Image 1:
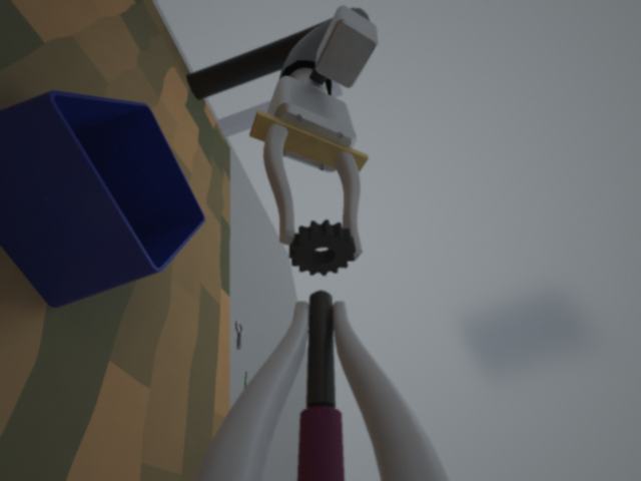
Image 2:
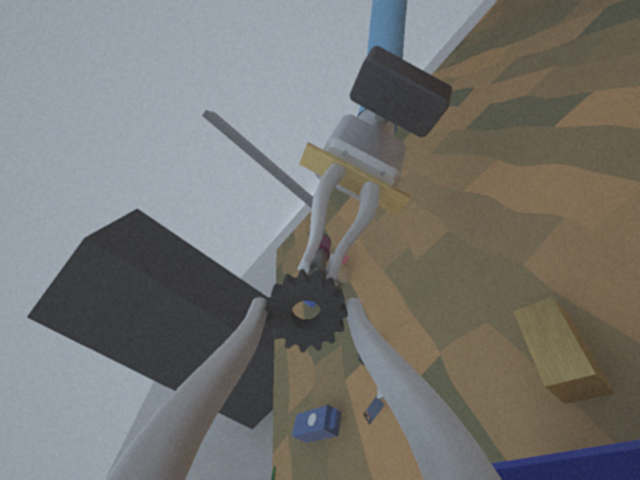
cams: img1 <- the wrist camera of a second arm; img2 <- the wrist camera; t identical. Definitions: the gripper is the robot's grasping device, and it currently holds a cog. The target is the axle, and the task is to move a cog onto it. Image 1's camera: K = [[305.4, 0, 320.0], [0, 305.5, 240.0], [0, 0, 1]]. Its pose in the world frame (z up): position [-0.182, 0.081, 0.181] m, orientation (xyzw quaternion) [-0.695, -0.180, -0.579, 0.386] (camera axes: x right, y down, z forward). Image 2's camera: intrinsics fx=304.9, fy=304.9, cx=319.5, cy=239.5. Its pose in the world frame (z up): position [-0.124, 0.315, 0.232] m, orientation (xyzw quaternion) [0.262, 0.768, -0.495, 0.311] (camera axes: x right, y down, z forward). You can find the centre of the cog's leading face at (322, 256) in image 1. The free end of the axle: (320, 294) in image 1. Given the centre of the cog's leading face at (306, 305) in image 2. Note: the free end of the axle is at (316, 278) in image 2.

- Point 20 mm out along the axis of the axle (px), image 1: (320, 261)
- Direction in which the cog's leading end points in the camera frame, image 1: [0.08, 0.73, -0.68]
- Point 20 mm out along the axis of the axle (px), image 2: (313, 292)
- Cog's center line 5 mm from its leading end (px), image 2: (306, 310)
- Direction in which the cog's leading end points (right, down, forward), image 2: [-0.04, -0.22, 0.97]
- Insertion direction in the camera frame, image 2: [0.04, -0.21, 0.98]
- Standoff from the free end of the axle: 27.3 mm
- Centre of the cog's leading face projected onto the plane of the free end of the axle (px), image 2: (310, 284)
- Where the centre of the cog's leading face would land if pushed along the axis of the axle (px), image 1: (323, 299)
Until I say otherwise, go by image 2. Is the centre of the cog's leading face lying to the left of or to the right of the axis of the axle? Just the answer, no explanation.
Left
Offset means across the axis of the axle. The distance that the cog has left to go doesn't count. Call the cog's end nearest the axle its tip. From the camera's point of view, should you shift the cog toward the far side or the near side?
The near side
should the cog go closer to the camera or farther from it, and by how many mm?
closer to the camera, 3.8 mm
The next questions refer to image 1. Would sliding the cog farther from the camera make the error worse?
Yes
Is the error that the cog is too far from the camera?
Yes
